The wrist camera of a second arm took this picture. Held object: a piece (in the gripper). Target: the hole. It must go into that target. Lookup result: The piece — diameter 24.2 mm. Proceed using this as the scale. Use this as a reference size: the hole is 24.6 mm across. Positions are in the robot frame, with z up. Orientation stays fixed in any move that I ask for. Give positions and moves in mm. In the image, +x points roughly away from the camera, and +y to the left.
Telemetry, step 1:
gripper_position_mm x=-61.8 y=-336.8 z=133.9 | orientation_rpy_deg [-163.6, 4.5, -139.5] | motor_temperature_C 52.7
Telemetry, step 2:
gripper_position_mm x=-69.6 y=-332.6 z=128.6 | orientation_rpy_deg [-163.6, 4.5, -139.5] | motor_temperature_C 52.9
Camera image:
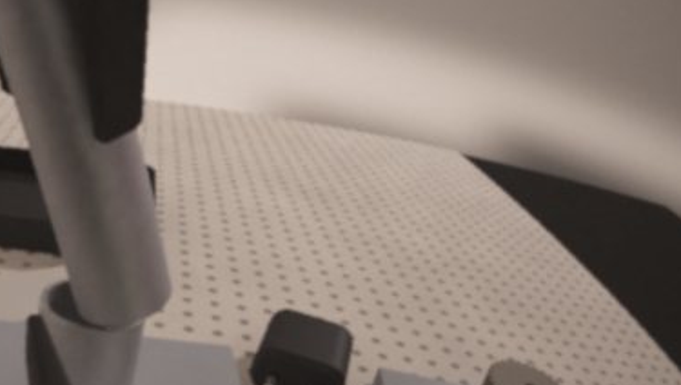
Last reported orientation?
[-163.6, 4.5, -139.5]
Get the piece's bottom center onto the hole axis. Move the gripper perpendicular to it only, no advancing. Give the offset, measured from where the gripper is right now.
x=5.2 y=7.2 z=0.0
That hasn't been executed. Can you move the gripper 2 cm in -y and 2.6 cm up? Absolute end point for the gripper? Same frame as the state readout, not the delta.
x=-69.6 y=-352.6 z=154.6
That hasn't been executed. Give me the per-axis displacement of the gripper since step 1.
x=-7.8 y=4.2 z=-5.3
